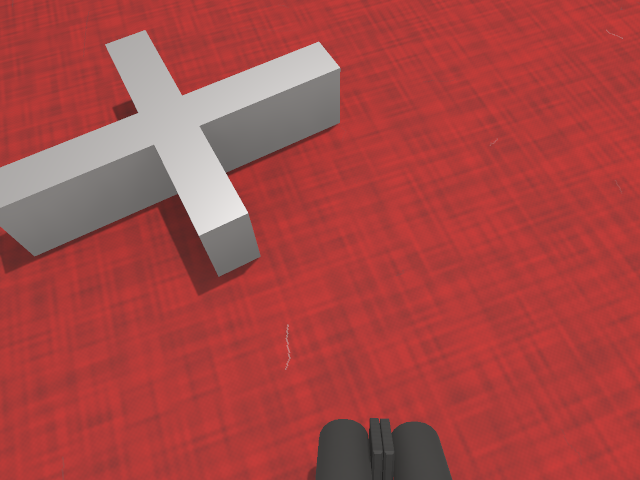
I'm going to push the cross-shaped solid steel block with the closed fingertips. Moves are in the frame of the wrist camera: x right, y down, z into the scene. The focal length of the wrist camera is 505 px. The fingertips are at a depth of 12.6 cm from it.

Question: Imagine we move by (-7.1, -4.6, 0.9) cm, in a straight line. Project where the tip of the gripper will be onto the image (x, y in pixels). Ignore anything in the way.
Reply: (111, 253)

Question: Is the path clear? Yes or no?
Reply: Yes

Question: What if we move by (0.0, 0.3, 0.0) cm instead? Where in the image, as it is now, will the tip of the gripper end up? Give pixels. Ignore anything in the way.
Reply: (378, 449)

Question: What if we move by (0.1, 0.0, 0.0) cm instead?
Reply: (381, 438)

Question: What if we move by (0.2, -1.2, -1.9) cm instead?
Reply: (398, 418)

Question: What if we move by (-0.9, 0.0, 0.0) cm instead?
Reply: (343, 439)
